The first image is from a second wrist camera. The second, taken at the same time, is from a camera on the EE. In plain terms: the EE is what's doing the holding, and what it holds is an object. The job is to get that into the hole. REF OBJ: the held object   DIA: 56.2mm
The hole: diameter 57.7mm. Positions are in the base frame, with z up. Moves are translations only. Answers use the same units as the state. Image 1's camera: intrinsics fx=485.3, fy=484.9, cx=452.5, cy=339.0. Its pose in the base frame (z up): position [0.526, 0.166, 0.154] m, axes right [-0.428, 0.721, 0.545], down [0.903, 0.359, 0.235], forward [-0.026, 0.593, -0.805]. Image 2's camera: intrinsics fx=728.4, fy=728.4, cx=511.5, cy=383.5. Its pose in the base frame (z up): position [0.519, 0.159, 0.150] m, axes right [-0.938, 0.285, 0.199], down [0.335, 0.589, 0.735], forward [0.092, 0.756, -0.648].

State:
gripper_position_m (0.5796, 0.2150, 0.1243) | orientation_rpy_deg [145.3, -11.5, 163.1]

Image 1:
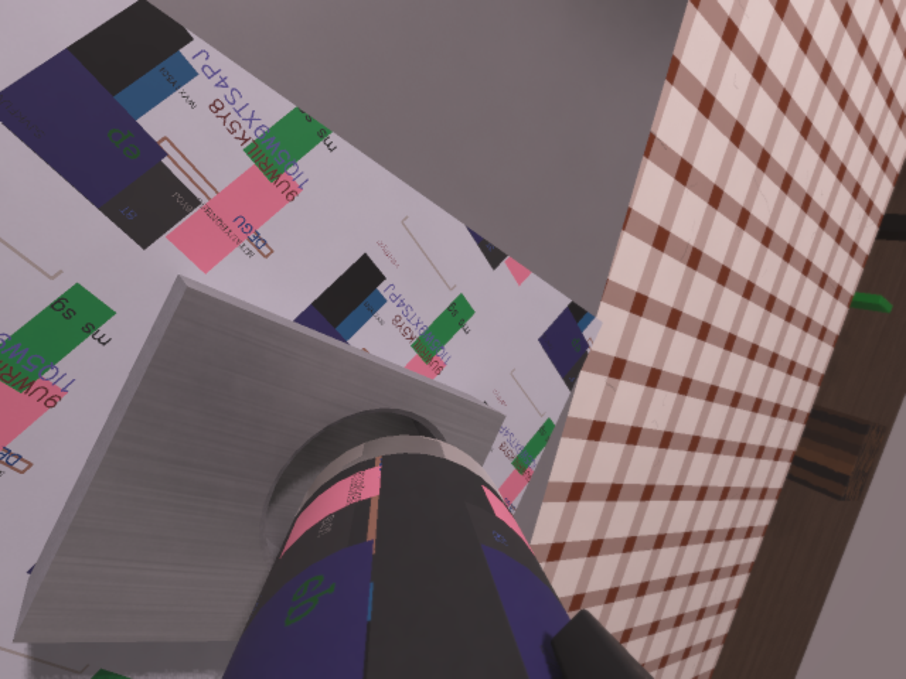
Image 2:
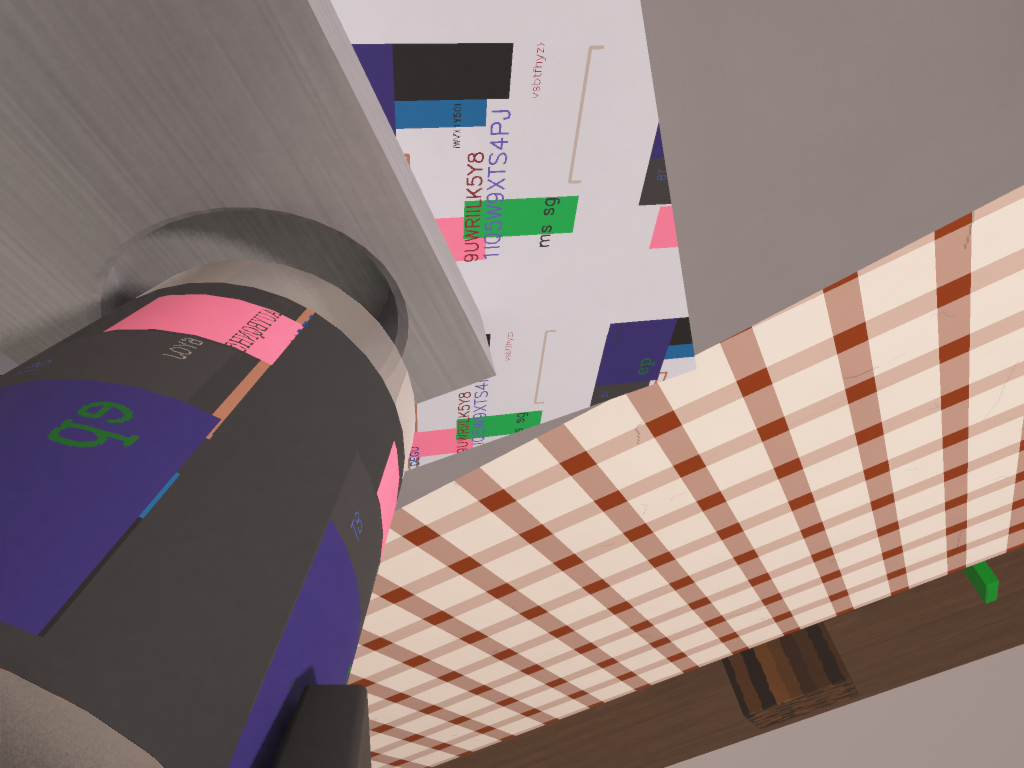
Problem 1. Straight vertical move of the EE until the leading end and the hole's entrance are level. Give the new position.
(0.5796, 0.2150, 0.1046)
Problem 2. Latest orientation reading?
[145.3, -11.5, 163.1]
